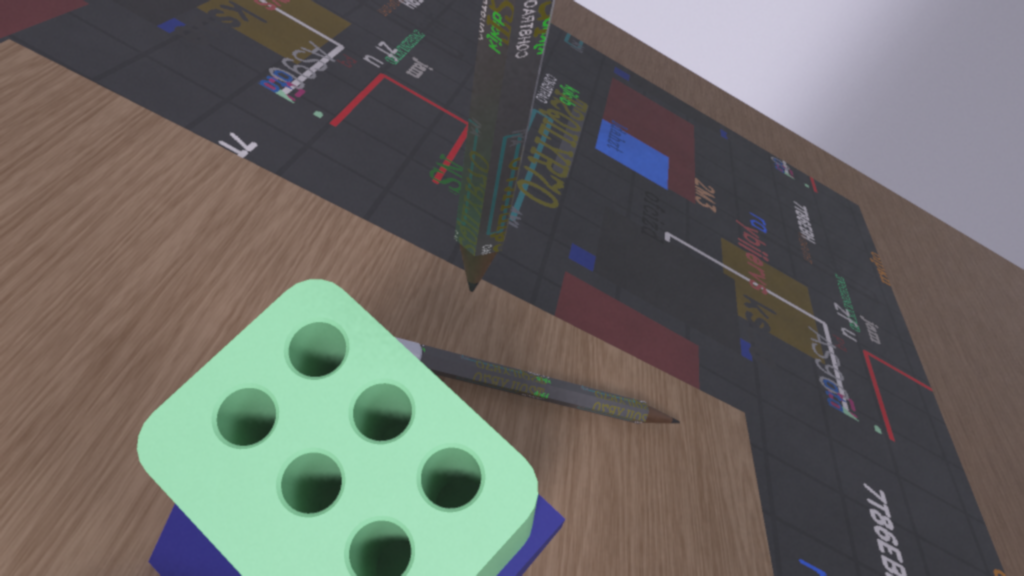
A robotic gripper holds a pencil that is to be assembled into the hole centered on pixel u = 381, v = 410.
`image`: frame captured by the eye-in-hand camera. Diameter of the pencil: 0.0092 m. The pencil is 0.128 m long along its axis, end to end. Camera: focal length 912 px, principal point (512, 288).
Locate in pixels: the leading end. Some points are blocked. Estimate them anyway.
(471, 289)
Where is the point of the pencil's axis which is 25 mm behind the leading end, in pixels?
(484, 211)
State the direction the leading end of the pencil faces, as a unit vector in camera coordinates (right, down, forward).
[-0.12, 0.50, 0.86]
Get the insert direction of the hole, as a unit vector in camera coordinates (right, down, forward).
[0.00, 0.36, 0.93]
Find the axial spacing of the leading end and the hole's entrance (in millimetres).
3
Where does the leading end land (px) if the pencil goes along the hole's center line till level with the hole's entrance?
(472, 295)
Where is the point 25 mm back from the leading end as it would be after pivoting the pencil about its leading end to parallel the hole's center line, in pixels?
(465, 232)
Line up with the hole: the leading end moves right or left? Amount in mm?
21 mm left
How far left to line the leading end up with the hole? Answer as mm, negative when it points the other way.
21
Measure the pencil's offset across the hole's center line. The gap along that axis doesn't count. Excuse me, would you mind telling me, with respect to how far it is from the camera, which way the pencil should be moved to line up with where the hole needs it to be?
Nearer the camera
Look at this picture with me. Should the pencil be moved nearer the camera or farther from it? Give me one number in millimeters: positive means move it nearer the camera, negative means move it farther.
+16 mm
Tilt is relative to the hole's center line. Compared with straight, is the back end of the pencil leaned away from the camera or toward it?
Away from the camera
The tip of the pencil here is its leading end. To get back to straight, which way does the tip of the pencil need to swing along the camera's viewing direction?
Away from the camera
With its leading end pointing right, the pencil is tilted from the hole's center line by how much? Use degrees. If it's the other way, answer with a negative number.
-9
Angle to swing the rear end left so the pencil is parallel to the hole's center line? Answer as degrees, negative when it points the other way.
9
